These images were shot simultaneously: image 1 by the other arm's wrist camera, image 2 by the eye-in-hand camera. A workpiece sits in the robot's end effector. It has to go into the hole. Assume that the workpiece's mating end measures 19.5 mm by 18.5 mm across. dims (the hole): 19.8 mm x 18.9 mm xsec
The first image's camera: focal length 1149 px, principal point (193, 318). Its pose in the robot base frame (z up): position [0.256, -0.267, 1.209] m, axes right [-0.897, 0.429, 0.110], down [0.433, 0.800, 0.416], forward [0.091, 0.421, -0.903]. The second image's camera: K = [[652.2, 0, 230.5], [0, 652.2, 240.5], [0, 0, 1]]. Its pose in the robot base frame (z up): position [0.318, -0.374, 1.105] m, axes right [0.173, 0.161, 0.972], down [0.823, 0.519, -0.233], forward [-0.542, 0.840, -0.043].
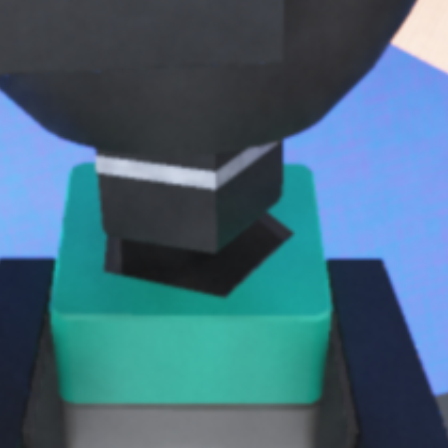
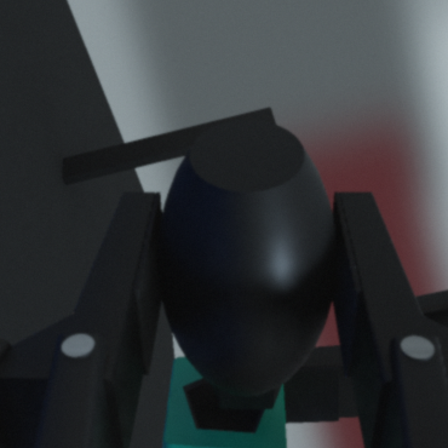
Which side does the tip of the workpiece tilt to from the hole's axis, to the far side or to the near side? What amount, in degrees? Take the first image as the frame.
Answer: 5.5° to the near side
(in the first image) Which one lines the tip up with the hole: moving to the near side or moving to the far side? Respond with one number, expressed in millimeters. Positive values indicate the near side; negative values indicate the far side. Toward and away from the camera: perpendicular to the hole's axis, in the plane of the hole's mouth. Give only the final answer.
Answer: -4.1
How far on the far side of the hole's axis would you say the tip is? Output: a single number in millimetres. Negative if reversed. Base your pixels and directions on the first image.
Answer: -4.1
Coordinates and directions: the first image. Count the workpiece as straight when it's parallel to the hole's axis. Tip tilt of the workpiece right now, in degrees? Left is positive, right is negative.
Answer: -1.8°
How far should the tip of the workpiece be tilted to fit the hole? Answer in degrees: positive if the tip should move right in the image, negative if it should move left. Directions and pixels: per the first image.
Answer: -1.8°
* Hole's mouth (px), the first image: (191, 232)
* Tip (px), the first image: (185, 205)
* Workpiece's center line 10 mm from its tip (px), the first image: (182, 118)
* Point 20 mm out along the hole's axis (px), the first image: (191, 75)
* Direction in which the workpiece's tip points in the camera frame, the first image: [0.03, 0.80, 0.60]
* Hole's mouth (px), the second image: (226, 400)
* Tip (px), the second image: (246, 383)
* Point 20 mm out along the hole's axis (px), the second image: (234, 338)
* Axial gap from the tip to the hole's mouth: 7.0 mm
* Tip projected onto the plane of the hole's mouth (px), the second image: (243, 403)
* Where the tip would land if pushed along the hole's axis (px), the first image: (185, 256)
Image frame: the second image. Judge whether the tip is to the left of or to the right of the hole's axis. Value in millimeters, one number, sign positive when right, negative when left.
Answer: 4.2
